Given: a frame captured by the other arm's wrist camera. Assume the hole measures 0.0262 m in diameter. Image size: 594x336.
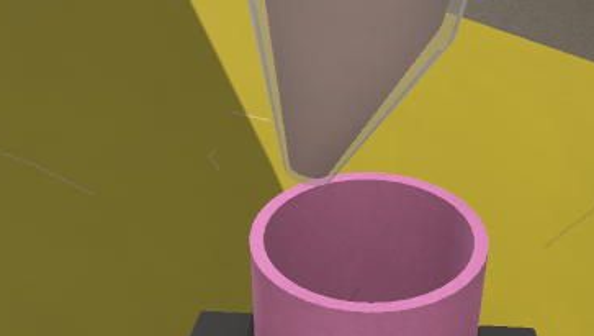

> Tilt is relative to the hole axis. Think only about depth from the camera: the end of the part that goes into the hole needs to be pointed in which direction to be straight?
Away from the camera

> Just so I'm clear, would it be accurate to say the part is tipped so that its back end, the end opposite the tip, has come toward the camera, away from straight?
No

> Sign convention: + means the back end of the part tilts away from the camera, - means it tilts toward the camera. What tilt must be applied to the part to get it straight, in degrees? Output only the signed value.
-2

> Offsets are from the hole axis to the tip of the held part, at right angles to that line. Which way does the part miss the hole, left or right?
left

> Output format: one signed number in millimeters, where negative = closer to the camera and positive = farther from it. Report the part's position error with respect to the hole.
7

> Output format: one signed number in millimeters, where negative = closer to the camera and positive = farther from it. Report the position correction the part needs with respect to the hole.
-7

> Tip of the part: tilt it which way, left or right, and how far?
13° to the right
